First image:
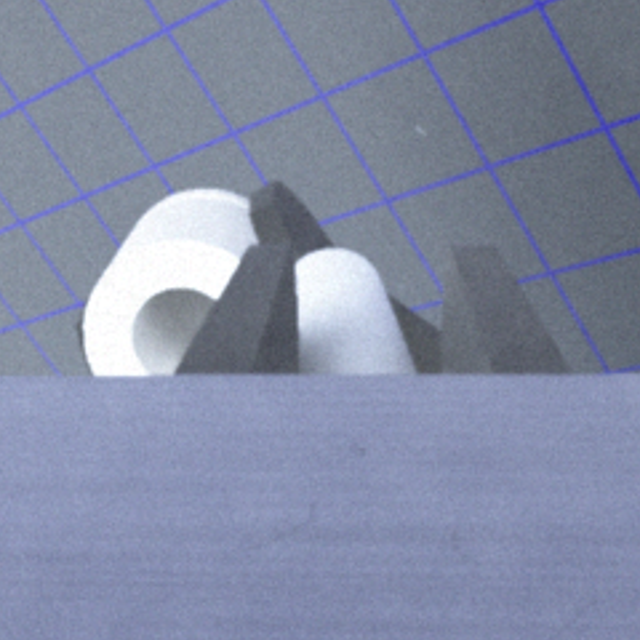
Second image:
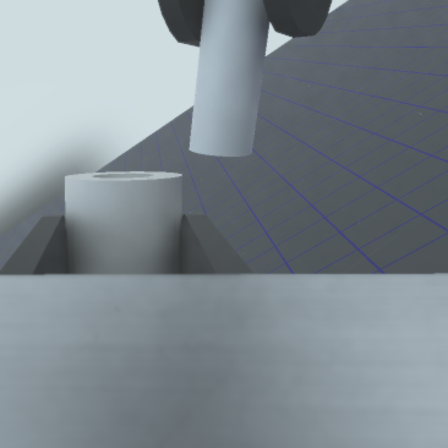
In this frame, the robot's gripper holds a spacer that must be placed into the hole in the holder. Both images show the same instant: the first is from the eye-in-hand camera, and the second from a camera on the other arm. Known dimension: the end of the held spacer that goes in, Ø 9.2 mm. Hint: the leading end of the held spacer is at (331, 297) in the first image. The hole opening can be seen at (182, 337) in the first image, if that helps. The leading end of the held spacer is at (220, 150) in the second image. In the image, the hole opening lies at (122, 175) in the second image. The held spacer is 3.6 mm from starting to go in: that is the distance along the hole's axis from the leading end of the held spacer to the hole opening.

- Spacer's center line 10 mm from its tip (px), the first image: (344, 339)
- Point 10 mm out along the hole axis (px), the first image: (168, 372)
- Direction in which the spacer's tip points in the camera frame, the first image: [-0.04, -0.40, 0.92]
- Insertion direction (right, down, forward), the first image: [0.08, -0.33, 0.94]
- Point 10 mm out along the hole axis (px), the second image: (122, 110)
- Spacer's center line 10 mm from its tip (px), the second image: (228, 81)
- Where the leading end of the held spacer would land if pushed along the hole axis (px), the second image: (219, 175)
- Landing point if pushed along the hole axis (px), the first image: (332, 286)
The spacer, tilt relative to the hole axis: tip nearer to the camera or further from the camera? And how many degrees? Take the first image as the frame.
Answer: 2 deg nearer
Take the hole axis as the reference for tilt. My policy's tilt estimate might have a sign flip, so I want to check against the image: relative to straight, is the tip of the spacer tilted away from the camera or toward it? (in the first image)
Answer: The tip is tilted toward the camera.
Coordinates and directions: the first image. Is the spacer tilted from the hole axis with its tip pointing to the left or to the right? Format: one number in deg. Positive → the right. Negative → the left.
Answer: -8
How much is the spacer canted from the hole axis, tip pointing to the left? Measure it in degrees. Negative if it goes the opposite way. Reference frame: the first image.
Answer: 8
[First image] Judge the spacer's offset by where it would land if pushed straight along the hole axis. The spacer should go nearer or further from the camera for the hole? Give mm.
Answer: Further, 8 mm.
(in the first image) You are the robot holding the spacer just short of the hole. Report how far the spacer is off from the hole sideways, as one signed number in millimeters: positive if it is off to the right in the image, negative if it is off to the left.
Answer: +12 mm
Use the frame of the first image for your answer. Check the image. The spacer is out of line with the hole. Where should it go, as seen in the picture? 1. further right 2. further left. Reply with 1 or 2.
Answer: 2
